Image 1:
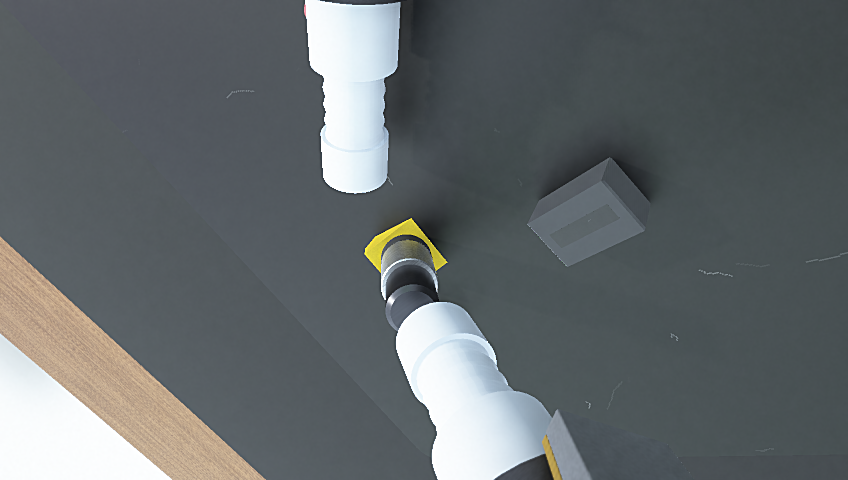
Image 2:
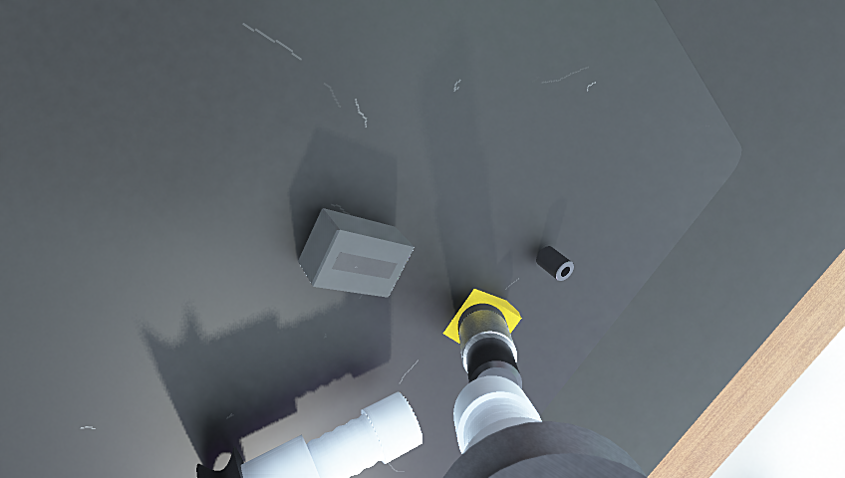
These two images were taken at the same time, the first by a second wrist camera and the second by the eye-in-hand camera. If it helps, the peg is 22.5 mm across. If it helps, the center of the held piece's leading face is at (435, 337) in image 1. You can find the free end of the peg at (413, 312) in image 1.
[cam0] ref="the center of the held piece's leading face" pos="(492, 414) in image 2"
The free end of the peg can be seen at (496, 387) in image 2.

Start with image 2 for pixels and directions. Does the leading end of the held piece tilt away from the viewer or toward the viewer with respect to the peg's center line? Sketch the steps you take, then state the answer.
Leading end at (492, 414)
30 mm back along its center line: (505, 446)
If it were straight, that would be at (502, 466)
The difference has a component of 17.7 px toward the viewer
At about 2.86 px/mm, that's 17.7 / 2.86 = 6.2 mm
Its rear end leans asin(6.2 / 30) = 12° that way, so its leading end points away from the viewer
=> away
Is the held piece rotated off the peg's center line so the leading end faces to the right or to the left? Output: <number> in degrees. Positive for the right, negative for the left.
-4
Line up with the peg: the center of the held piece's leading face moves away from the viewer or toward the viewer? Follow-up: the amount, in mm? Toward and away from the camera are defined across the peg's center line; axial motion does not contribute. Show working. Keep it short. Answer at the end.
Image 2: leading end at (492, 414), peg at (496, 387)
Image 1: leading end at (435, 337), peg at (413, 312)
Let g be the gap along the axis, d the offset away from image 2's camera, and s the offset to the right in image 2
s ≈ -3.9 mm
In image 2 it looks 8.8 mm out along the axis: 0.48 g + 0.88 d + 0.02 s = 8.8
In image 1 it looks 6.5 mm across the axis (right is positive): -0.97 d - 0.23 s = 6.5
Solving: g = 29.1 mm, d = -5.8 mm
=> away, 5.8 mm
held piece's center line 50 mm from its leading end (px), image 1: (489, 438)
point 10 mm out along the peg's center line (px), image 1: (414, 323)
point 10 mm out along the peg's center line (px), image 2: (499, 399)
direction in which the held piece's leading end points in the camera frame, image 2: [0.00, 0.00, 1.00]
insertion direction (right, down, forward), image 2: [0.02, -0.21, 0.98]
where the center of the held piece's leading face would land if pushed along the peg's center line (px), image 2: (484, 377)
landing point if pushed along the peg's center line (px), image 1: (428, 304)
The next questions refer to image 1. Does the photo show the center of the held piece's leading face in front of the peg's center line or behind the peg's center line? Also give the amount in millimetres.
in front, 2.2 mm
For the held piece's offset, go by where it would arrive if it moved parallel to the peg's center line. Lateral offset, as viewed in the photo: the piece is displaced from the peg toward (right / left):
Right
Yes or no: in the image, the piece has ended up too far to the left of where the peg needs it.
No
